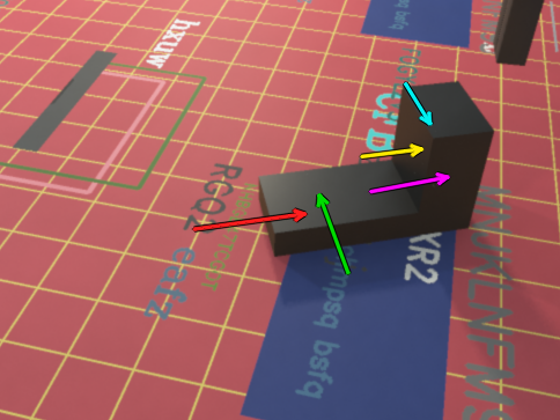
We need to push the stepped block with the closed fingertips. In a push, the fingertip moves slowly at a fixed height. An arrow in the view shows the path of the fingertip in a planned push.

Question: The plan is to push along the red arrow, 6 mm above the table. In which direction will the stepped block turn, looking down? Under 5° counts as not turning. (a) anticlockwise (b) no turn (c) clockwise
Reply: b

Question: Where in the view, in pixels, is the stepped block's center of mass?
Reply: (396, 177)
